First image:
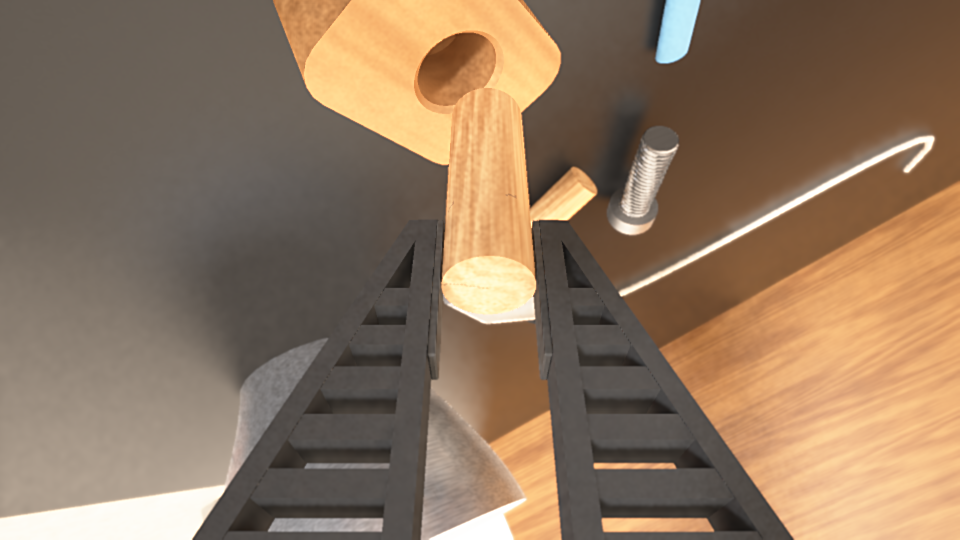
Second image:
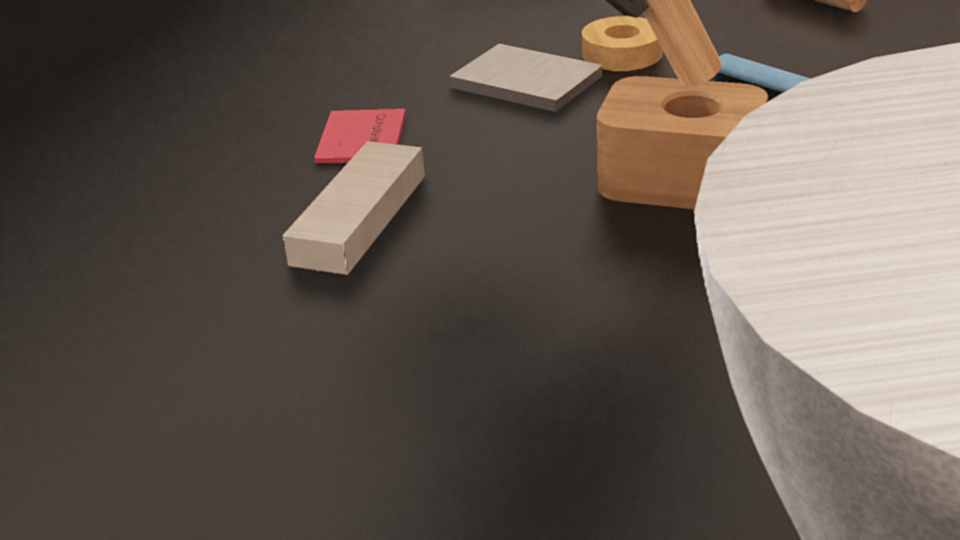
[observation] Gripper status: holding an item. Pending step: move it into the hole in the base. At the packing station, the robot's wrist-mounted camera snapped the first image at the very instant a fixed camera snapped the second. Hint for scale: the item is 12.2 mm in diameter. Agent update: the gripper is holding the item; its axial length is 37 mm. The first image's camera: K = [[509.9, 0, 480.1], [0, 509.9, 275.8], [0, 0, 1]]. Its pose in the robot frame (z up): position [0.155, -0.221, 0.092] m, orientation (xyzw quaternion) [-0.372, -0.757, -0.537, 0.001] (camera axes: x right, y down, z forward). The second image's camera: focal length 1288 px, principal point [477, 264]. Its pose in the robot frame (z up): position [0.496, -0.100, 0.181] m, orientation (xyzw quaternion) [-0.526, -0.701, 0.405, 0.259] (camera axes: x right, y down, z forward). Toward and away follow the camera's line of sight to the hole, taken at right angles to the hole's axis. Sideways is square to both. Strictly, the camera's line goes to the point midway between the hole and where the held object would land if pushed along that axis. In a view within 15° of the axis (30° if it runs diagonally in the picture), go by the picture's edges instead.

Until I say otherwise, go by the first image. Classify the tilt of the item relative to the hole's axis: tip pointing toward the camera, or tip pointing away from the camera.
Away
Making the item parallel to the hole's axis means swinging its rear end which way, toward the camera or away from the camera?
Away
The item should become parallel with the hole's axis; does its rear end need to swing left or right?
Right
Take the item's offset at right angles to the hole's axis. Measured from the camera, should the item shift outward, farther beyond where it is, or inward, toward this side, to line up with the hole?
Inward
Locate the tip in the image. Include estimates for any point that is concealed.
[486, 119]
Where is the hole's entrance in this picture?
[459, 75]
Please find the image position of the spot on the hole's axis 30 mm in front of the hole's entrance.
[534, 200]
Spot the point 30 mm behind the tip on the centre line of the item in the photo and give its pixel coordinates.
[488, 246]
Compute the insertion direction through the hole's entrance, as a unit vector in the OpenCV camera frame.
[-0.40, -0.81, 0.42]
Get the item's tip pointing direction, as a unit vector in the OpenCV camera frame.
[0.00, -0.77, 0.63]
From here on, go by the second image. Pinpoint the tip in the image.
[700, 72]
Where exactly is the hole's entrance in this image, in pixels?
[692, 104]
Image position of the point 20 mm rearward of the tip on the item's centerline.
[669, 12]
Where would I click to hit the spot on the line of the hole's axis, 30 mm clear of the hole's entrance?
[695, 0]
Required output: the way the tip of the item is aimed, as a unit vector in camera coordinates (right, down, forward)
[0.49, 0.70, 0.51]
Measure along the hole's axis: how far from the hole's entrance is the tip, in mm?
10.0 mm
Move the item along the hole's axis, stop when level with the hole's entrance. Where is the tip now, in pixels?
[699, 105]
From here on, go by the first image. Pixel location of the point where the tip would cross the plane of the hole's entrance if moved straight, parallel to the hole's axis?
[464, 82]
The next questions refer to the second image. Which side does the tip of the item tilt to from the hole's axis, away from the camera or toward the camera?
Away
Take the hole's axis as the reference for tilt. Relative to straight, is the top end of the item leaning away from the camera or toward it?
It leans 7 degrees toward the camera.
